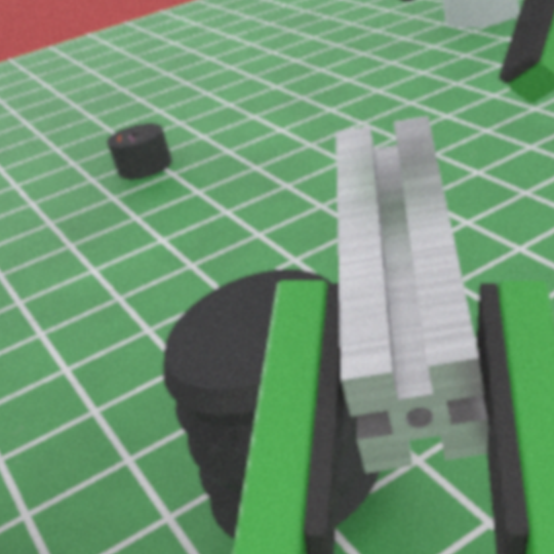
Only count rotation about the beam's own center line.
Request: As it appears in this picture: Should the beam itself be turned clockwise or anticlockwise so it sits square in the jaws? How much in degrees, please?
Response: 9° clockwise
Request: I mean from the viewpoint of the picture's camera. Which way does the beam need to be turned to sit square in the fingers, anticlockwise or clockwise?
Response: Clockwise
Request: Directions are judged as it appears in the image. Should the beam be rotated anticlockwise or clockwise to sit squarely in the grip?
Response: Clockwise
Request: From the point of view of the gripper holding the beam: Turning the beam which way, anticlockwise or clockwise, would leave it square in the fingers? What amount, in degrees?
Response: 9° clockwise
